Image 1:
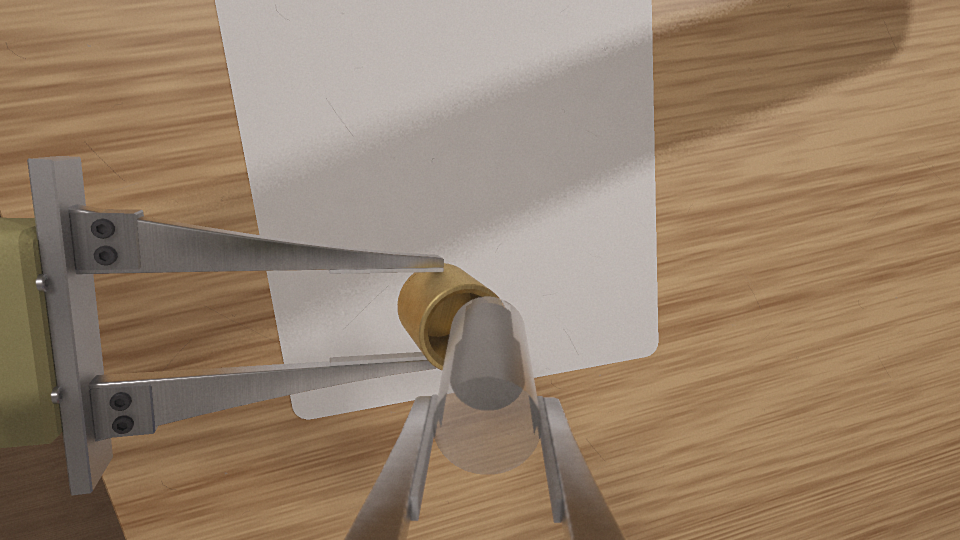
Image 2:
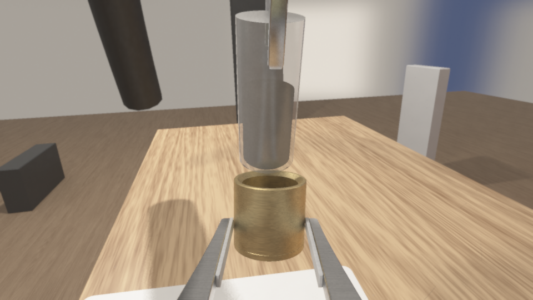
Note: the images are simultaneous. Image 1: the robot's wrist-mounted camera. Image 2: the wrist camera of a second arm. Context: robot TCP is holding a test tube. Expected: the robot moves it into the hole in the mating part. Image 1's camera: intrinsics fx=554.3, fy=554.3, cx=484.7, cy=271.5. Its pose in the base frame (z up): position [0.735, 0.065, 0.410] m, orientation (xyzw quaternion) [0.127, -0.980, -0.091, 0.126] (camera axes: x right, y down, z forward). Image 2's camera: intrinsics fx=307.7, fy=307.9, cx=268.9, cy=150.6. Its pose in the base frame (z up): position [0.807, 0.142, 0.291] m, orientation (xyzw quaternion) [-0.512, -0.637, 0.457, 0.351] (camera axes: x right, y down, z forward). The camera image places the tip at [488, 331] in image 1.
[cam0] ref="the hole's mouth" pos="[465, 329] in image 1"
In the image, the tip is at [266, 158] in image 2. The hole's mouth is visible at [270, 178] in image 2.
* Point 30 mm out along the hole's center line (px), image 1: [500, 364]
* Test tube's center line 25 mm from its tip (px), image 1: [487, 362]
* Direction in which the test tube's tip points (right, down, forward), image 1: [0.01, -0.25, 0.97]
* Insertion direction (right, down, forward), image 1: [-0.37, -0.24, 0.89]
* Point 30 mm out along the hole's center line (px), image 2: [271, 110]
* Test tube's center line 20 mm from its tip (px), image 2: [267, 119]
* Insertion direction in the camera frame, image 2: [-0.02, 0.98, 0.18]
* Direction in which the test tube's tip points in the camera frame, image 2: [-0.03, 0.84, 0.54]
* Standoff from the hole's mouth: 7.7 mm
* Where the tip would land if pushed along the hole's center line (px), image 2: [266, 175]
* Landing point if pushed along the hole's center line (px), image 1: [479, 323]
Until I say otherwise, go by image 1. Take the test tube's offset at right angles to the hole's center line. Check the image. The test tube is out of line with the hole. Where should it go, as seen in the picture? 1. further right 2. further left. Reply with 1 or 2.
2
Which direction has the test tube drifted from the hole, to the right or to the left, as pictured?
It has drifted to the right.
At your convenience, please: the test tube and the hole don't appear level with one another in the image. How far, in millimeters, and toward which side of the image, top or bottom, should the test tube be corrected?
Toward the bottom, 1.6 mm
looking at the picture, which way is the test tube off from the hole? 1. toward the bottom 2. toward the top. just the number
2
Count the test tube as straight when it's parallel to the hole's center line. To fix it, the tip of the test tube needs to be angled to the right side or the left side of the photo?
It needs to be angled to the left side.
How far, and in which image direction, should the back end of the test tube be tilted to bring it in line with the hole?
22.5° to the right
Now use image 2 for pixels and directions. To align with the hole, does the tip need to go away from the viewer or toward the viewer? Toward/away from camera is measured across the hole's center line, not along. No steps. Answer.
Toward
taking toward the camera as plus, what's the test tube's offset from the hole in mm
-5.2 mm
